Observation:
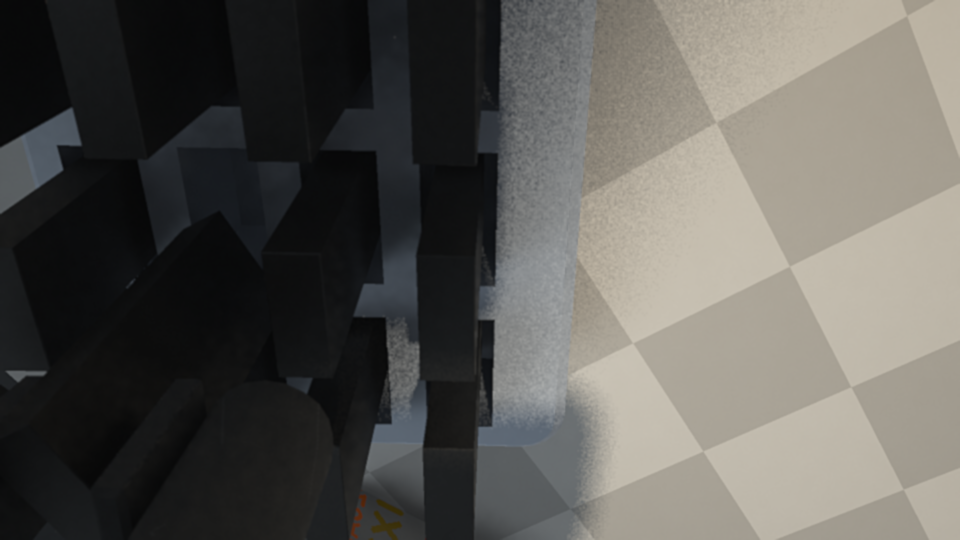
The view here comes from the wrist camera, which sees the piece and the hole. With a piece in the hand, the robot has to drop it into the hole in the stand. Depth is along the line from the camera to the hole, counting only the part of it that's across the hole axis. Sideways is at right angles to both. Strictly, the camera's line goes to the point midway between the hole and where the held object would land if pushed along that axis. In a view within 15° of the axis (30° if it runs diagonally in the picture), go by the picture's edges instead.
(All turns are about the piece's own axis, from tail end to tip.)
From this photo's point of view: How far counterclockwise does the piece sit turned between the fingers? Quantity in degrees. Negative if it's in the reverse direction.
28

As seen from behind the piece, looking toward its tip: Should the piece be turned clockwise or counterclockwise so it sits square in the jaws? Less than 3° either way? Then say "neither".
Clockwise

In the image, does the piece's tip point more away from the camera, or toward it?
Away
